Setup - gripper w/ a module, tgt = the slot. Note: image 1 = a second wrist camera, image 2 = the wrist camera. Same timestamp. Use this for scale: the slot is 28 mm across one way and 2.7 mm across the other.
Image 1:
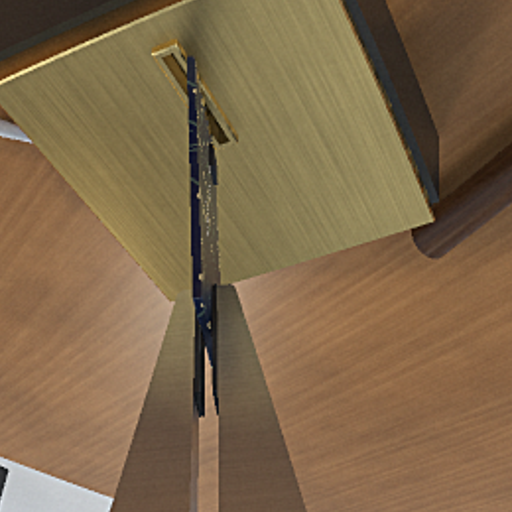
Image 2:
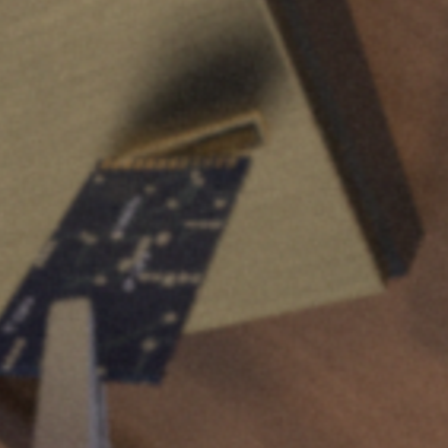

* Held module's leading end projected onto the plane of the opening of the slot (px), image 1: [201, 103]
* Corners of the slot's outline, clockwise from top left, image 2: [104, 172], [251, 126], [257, 140], [110, 185]
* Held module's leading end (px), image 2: [173, 161]

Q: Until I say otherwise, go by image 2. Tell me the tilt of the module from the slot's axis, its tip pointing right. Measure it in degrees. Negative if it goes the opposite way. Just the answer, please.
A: 0.0
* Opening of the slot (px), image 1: [197, 101]
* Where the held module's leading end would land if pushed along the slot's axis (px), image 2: [173, 160]

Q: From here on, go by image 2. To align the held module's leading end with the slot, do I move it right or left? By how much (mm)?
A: Right, 0.4 mm
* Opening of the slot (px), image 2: [178, 157]

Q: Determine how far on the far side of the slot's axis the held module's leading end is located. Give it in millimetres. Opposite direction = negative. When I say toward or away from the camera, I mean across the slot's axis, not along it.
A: 1.0

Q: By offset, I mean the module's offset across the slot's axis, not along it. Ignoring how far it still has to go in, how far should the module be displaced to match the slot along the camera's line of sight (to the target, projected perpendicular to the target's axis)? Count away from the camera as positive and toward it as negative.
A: -1.0 mm
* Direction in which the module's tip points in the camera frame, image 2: [0.39, -0.54, 0.75]
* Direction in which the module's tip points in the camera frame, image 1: [0.04, -0.78, 0.63]
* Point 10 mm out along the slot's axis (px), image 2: [163, 185]
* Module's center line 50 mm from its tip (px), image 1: [208, 292]
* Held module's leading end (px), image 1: [201, 104]

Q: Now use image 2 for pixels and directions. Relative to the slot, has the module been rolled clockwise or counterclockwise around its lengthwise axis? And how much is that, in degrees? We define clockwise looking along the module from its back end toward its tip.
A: Clockwise, 16.7°

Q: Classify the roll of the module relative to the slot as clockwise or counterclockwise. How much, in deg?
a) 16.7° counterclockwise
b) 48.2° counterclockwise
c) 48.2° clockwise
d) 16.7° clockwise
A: d
